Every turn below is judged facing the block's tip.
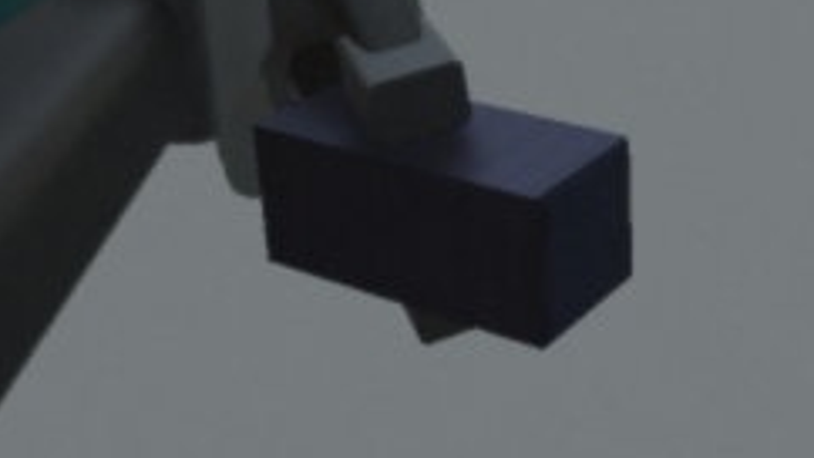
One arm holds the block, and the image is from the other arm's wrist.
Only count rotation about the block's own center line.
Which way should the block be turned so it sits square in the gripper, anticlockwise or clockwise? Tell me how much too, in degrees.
Anticlockwise, 9 degrees
